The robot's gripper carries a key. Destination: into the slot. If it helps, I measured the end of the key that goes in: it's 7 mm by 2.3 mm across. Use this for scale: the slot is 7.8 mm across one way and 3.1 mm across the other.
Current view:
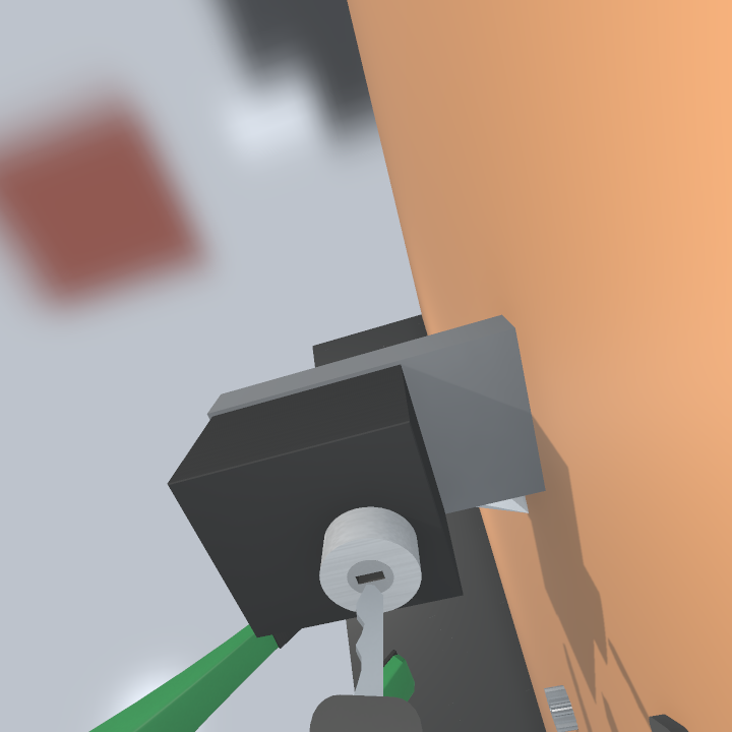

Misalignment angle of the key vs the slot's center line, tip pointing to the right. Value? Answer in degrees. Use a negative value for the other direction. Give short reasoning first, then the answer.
Tip at (370, 587)
30 mm back along its center line: (366, 714)
If it were straight, that would be at (369, 710)
The difference has a component of 3.4 px to the left
At about 4.8 px/mm, that's 3.4 / 4.8 = 0.7 mm
Its rear end leans asin(0.7 / 30) = 1° that way, so its tip points to the right
So: 1
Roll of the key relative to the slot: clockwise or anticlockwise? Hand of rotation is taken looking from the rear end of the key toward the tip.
clockwise
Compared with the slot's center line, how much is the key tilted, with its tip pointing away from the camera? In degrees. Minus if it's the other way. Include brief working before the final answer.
Tip at (370, 587)
30 mm back along its center line: (366, 714)
If it were straight, that would be at (369, 710)
The difference has a component of 4.5 px further from the camera
At about 2.98 px/mm, that's 4.5 / 2.98 = 1.5 mm
Its rear end leans asin(1.5 / 30) = 3° that way, so its tip points nearer to the camera
So: -3
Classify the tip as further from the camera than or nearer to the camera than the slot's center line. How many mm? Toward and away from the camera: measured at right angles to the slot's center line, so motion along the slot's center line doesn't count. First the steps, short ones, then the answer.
Tip at (370, 587), slot at (370, 577)
Gap along the axis ≈ 3.3 mm
Pushed straight in, it lands at (370, 577)
Its miss has a component of 0.1 px nearer to the camera
Scale that way ≈ 2.66 px/mm
Offset = 0.1 / 2.66 = 0.0 mm
So: 0.0 mm
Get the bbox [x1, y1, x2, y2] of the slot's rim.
[355, 570, 385, 584]
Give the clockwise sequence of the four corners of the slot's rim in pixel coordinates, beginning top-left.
(355, 576), (382, 570), (385, 578), (358, 584)
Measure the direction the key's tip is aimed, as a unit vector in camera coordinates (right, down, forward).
[0.03, -0.43, 0.90]
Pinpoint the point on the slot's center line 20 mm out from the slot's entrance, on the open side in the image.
(370, 647)
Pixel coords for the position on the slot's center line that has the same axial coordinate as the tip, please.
(370, 587)
